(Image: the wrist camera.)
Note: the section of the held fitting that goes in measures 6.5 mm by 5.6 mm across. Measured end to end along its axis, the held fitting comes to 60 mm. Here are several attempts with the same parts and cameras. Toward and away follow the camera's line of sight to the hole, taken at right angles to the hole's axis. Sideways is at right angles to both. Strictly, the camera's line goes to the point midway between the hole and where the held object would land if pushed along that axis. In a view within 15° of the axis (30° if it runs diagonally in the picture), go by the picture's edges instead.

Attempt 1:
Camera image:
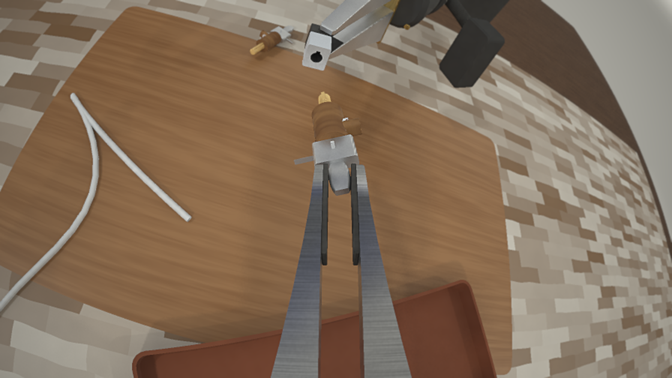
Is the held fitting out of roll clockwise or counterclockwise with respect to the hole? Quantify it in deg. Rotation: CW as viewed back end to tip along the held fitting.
counterclockwise, 28°

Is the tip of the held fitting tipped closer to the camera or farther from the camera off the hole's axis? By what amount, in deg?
farther, 8°

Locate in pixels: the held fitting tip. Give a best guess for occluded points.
(324, 98)

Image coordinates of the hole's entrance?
(316, 57)

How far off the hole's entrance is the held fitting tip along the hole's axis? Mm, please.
29.2 mm

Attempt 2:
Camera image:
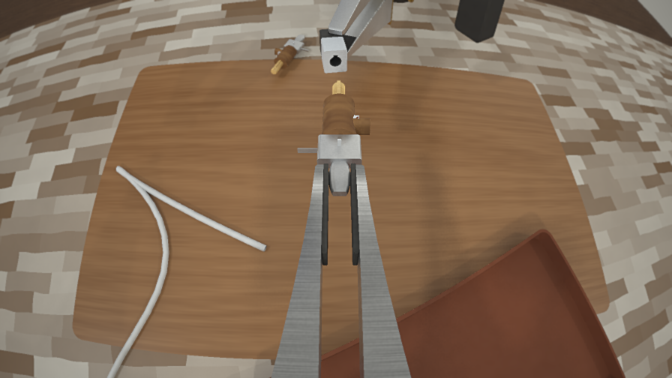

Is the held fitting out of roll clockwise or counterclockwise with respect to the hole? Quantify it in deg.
0°

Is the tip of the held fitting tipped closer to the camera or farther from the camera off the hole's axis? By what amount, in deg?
farther, 2°

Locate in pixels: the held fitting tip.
(338, 86)

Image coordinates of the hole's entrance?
(335, 61)

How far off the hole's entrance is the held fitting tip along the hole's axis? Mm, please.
27.6 mm

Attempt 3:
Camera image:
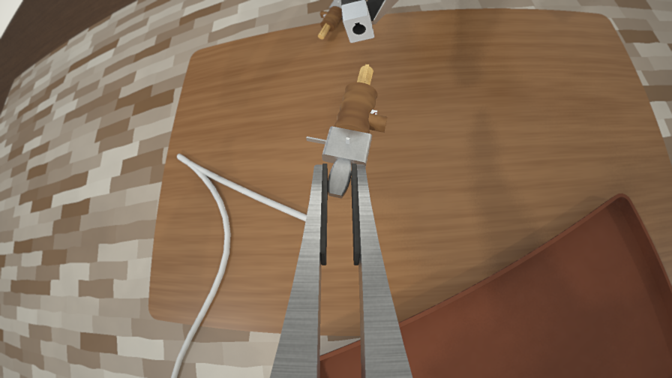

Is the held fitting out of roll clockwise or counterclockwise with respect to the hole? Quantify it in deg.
clockwise, 16°

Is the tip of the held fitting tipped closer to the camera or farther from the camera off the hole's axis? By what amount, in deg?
closer, 2°

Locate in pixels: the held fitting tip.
(366, 69)

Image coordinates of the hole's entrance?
(359, 29)

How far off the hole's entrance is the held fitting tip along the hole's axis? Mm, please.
24.3 mm

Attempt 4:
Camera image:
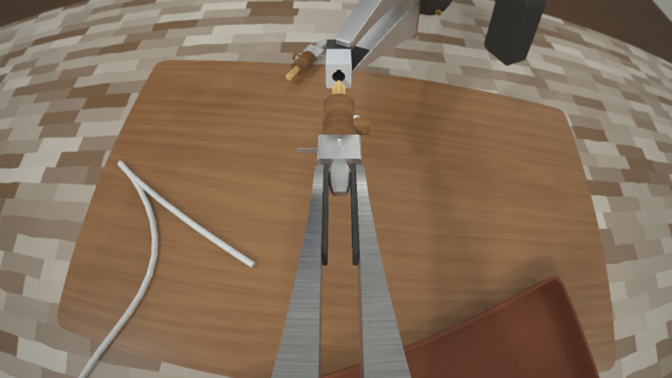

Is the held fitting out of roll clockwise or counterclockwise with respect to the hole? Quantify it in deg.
0°

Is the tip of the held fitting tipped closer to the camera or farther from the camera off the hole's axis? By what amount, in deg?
0°

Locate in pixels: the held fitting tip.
(338, 86)

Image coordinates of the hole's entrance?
(338, 76)

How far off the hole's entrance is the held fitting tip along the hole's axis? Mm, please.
8.1 mm

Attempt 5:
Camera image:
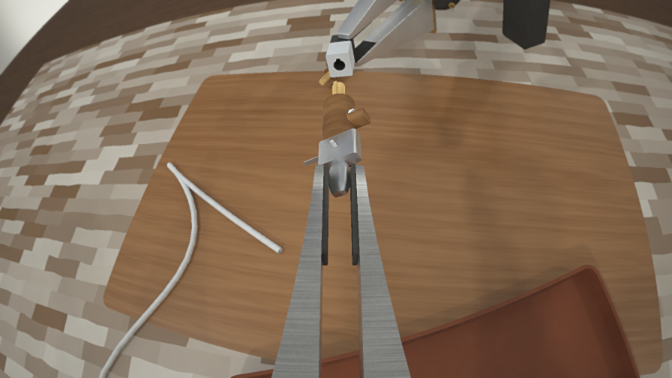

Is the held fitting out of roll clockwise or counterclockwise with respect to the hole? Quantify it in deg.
counterclockwise, 19°

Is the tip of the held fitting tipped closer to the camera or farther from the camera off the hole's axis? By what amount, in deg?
closer, 2°

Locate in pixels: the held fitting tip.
(338, 86)

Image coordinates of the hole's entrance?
(339, 65)

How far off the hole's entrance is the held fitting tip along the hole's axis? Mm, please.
25.5 mm

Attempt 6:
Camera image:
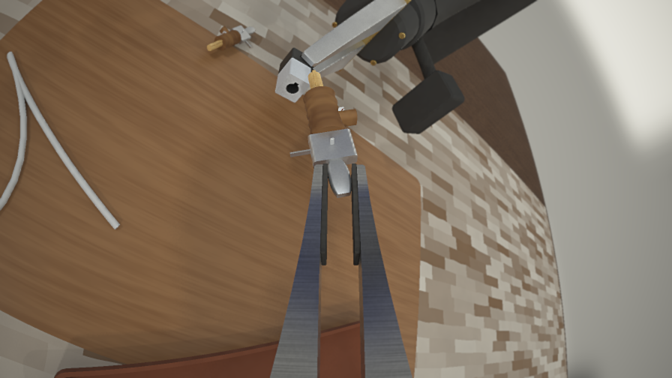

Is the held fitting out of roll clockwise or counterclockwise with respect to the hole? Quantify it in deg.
counterclockwise, 38°

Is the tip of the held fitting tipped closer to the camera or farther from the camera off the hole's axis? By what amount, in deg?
closer, 6°

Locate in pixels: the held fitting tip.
(313, 75)

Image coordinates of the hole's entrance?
(292, 88)

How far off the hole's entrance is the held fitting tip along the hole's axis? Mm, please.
8.6 mm

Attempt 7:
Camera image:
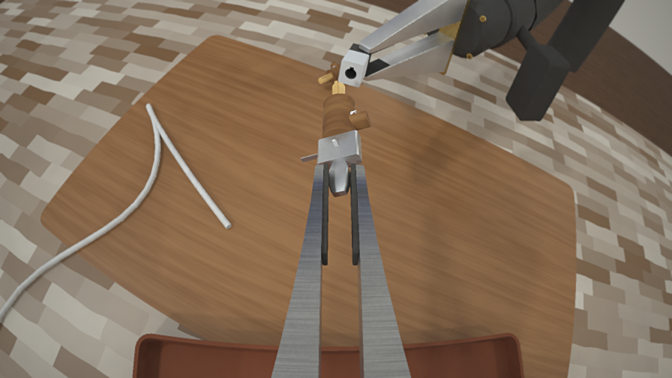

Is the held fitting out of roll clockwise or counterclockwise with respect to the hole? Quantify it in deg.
counterclockwise, 29°

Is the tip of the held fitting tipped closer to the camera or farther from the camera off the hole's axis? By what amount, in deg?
0°

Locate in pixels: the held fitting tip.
(338, 86)

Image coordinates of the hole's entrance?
(350, 73)

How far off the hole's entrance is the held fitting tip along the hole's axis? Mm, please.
26.7 mm

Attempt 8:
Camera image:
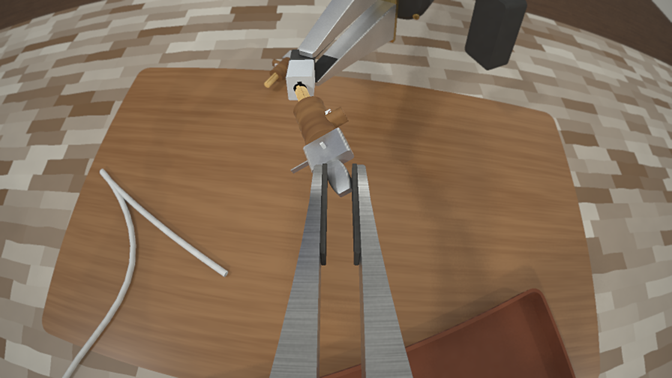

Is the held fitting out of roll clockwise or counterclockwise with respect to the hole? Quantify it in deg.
counterclockwise, 23°

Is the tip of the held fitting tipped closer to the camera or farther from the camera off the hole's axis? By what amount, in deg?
farther, 4°

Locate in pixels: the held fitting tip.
(300, 91)

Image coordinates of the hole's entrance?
(300, 88)

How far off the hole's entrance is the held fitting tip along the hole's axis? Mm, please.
4.6 mm
